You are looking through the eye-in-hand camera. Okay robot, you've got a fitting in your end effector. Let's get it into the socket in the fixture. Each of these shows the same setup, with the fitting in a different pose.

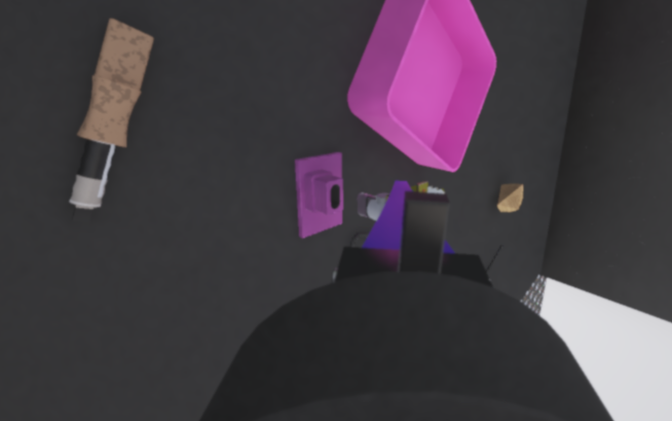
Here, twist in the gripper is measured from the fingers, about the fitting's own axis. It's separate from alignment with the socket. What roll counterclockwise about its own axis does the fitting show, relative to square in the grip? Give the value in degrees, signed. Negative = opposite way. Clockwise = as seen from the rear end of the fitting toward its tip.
0
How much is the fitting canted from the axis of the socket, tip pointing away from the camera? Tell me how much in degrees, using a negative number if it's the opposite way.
2
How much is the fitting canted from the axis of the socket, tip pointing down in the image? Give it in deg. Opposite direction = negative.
2
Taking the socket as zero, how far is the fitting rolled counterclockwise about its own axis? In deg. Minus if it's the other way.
0
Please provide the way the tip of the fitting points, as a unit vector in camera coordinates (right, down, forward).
[-0.77, -0.21, 0.61]
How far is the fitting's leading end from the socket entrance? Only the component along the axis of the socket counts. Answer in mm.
21.0 mm

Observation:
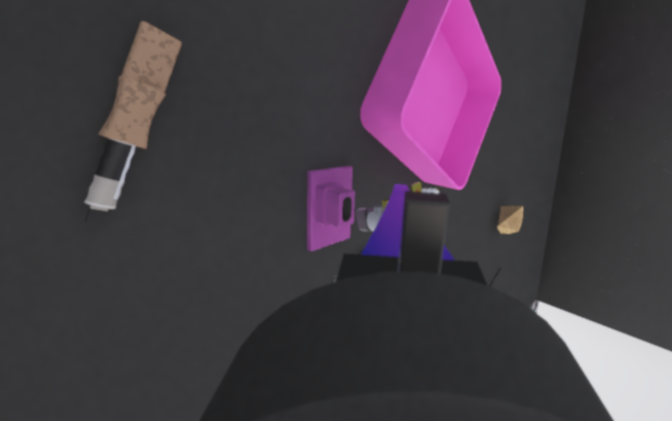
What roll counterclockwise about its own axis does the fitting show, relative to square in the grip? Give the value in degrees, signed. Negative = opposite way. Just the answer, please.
0
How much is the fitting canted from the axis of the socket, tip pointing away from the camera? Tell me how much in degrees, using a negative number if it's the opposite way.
6
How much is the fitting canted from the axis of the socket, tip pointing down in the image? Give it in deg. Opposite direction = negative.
11
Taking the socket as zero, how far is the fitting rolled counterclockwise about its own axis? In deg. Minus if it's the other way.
4
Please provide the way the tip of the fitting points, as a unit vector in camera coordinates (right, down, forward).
[-0.78, -0.01, 0.63]
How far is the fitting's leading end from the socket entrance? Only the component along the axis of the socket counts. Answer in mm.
12.2 mm

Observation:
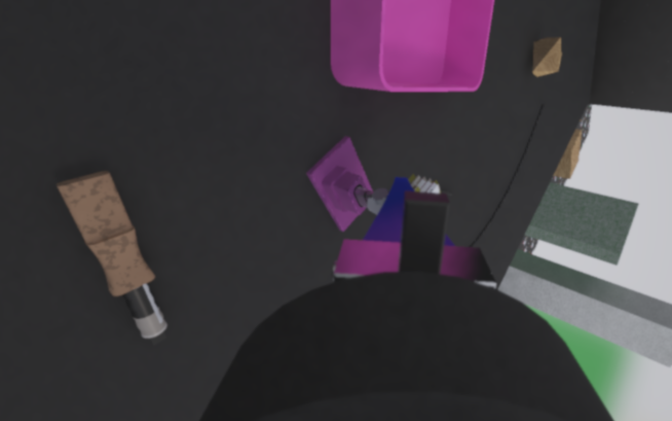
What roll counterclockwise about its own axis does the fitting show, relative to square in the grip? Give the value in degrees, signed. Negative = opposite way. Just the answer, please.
31
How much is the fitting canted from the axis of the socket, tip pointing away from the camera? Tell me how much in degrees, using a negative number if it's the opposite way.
0
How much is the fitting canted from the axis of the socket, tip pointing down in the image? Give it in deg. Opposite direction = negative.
0
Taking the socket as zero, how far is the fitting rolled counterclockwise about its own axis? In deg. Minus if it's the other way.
0
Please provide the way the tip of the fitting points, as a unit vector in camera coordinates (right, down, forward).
[-0.78, -0.28, 0.56]
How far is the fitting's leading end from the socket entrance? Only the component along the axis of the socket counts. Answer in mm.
0.4 mm

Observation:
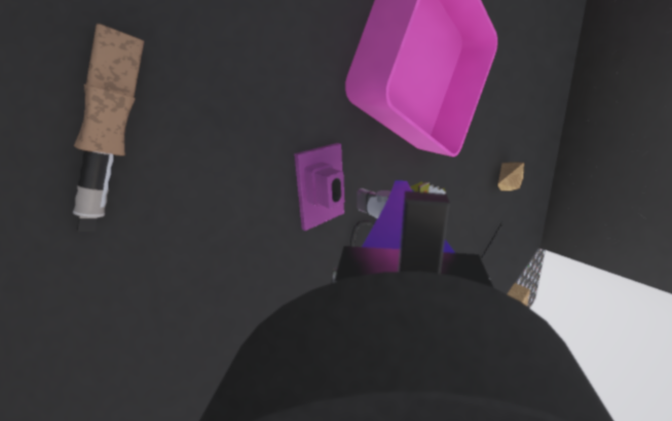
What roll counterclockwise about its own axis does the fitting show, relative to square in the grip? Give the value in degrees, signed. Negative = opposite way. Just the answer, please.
4
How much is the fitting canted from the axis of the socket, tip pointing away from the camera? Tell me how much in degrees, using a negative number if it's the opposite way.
0
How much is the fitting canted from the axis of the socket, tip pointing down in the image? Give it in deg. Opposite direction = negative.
0
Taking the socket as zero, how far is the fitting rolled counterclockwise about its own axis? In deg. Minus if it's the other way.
0
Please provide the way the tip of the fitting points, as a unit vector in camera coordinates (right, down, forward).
[-0.78, -0.28, 0.56]
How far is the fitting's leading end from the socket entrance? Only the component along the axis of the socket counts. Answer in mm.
21.6 mm

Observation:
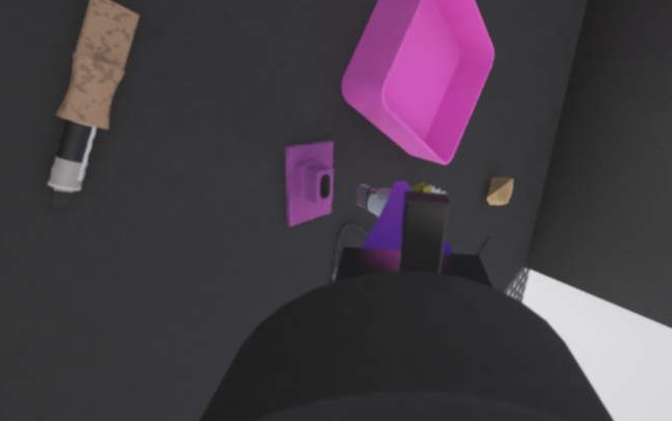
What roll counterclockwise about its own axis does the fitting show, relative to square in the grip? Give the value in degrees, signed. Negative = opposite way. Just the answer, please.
4
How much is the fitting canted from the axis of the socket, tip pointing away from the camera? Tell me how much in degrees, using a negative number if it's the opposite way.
-1
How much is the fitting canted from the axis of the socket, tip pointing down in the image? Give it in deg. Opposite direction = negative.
-2
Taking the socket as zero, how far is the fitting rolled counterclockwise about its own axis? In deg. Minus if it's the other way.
3
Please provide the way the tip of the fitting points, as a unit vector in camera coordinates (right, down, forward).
[-0.77, -0.35, 0.53]
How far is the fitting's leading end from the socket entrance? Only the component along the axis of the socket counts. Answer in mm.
26.2 mm
